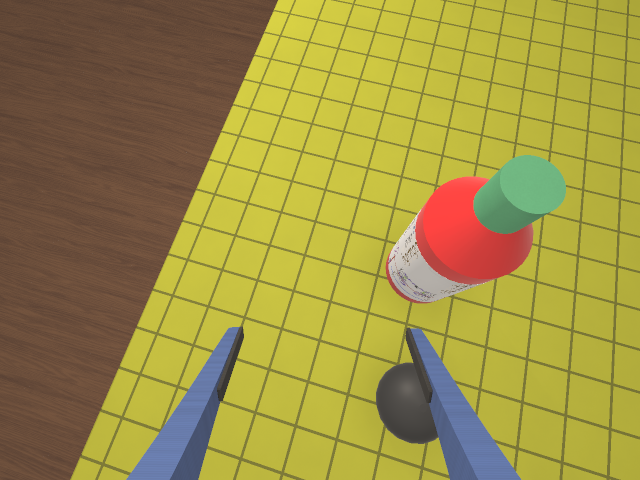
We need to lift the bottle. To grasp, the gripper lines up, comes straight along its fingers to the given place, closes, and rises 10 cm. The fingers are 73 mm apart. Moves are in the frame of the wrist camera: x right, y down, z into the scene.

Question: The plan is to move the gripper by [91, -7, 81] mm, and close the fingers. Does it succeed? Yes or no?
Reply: No

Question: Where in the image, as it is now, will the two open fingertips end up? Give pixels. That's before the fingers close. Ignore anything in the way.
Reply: [401, 290] and [508, 291]

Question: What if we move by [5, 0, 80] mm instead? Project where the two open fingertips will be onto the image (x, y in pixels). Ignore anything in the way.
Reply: [277, 300] and [383, 300]

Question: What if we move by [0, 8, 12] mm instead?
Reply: [249, 341] and [399, 342]

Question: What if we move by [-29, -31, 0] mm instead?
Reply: [179, 262] and [341, 262]

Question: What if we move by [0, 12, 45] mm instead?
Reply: [261, 331] and [386, 332]
